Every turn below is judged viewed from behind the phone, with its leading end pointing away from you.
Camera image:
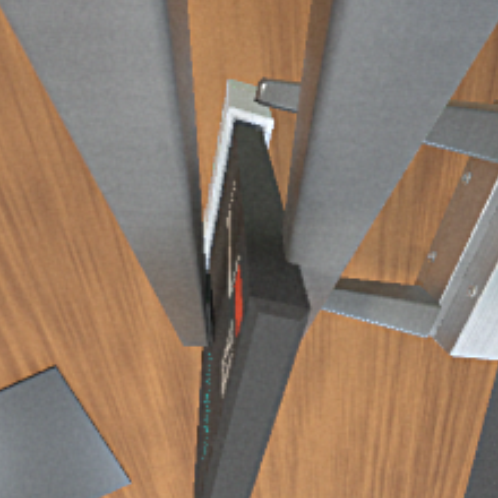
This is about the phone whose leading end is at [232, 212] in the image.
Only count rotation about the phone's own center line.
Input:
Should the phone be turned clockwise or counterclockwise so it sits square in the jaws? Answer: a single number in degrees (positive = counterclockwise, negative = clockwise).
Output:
11.1
